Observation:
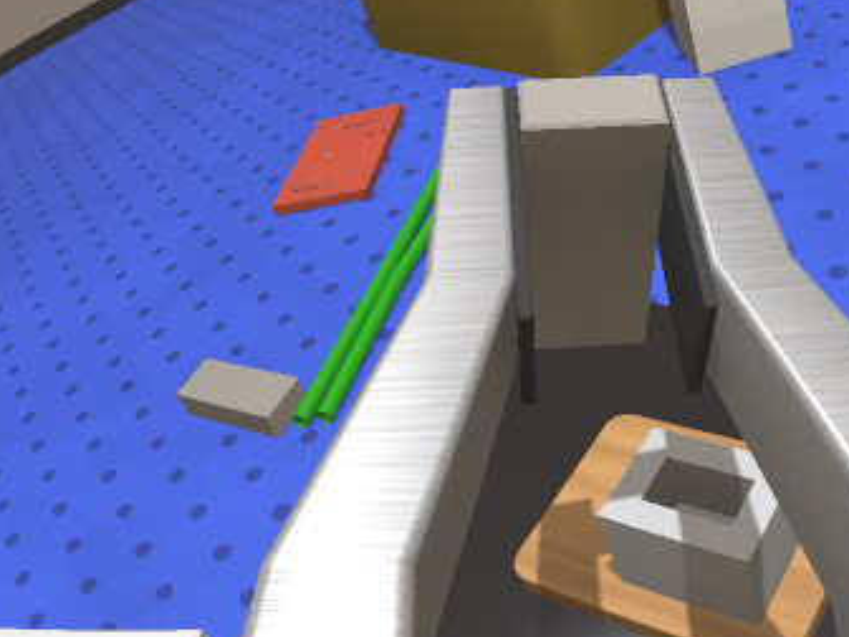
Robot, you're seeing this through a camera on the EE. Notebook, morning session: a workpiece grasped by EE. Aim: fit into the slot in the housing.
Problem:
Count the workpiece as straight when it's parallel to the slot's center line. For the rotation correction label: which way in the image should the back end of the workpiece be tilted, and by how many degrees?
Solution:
Left, 13.0°
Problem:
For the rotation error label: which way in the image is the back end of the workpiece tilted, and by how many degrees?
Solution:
Right, 13.0°
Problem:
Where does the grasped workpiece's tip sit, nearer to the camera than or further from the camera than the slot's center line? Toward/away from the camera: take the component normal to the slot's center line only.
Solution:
nearer
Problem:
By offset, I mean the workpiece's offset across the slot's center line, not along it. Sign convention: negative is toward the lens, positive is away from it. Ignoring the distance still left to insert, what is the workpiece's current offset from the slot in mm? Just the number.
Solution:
-1.9
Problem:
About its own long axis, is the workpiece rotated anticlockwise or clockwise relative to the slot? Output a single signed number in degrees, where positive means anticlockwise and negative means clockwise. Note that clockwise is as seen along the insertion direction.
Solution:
+34.2
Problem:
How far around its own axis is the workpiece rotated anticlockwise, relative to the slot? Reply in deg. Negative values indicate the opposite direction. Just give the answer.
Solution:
+34.2
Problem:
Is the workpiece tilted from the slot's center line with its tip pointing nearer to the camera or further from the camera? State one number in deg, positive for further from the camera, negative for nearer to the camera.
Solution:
+12.3
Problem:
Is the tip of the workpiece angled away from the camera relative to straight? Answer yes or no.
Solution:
yes
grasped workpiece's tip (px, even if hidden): (583, 323)
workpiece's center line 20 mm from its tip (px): (588, 211)
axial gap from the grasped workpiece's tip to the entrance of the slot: 41.8 mm
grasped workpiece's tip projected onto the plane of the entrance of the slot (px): (643, 515)
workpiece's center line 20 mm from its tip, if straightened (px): (543, 195)
